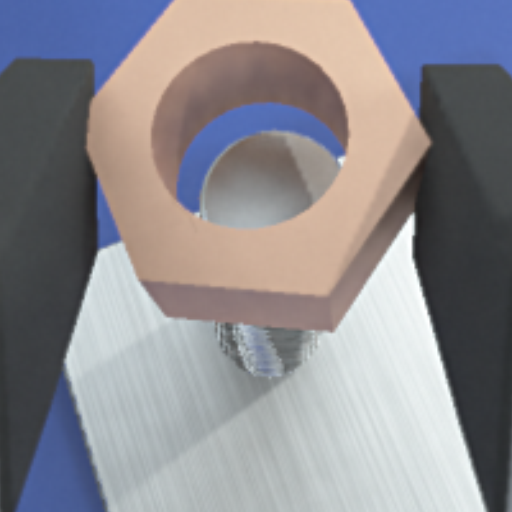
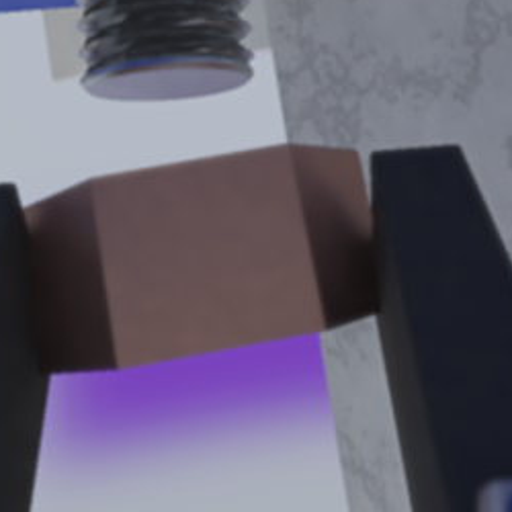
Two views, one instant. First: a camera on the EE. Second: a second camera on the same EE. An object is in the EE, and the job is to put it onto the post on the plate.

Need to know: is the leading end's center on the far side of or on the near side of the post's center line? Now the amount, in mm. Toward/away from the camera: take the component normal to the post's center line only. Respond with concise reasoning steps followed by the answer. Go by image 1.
Image 1: leading end at (263, 184), post at (276, 200)
Image 2: leading end at (189, 178), post at (168, 86)
Let g be the gap along the axis, d the offset away from image 1's camera, and s the offset to the right in image 1
s ≈ -1.7 mm
In image 1 it looks 1.7 mm out along the axis: 0.31 g + 0.95 d + 0.02 s = 1.7
In image 2 it looks 10.0 mm out along the axis: 0.98 g + 0.19 d + 0.01 s = 10.0
Solving: g = 10.5 mm, d = -1.6 mm
Answer: Near side, 1.6 mm
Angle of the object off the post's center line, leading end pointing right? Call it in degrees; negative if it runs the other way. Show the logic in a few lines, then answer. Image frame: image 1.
Leading end at (263, 184)
10 mm back along its center line: (255, 154)
If it were straight, that would be at (264, 154)
The difference has a component of 9.1 px left
At about 9.22 px/mm, that's 9.1 / 9.22 = 1.0 mm
Its tail end leans asin(1.0 / 10) = 6° that way, so its leading end points right
Answer: 6
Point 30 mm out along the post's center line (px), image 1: (282, 108)
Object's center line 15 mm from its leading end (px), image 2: (214, 322)
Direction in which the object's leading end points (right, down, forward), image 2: [-0.18, -0.95, 0.26]
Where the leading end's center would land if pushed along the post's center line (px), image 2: (182, 82)
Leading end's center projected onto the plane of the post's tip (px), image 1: (262, 211)
